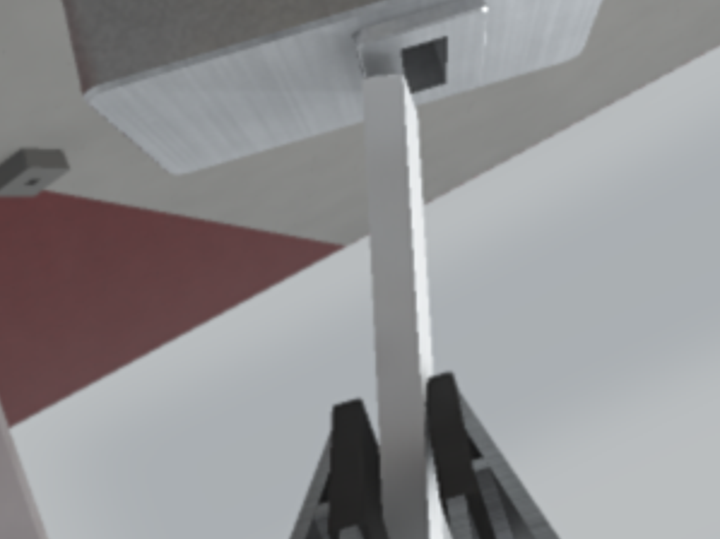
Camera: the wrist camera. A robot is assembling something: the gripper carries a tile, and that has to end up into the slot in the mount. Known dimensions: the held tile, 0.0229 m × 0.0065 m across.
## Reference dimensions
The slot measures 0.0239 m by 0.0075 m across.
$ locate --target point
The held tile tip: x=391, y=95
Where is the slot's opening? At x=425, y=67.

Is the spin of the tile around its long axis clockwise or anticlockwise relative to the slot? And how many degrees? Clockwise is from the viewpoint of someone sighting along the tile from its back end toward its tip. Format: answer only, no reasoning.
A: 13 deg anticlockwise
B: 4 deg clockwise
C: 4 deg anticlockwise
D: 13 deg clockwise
C
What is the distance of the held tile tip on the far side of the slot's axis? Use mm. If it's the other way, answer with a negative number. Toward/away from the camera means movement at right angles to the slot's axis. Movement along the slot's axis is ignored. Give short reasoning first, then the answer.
Tip at x=391, y=95, slot at x=425, y=67
Gap along the axis ≈ 2.4 mm
Pushed straight in, it lands at x=387, y=82
Its miss has a component of 2.8 px further from the camera
Scale that way ≈ 1.89 px/mm
Offset = 2.8 / 1.89 = 1.5 mm
Final answer: 1.5
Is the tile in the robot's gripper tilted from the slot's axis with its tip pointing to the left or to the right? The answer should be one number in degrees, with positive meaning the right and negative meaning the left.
13
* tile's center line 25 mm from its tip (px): x=399, y=245
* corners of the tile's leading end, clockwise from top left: x=362, y=77, x=403, y=73, x=416, y=112, x=380, y=115
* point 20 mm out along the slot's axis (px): x=461, y=181
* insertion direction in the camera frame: [-0.27, -0.92, 0.27]
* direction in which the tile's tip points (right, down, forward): [-0.04, -0.97, 0.25]
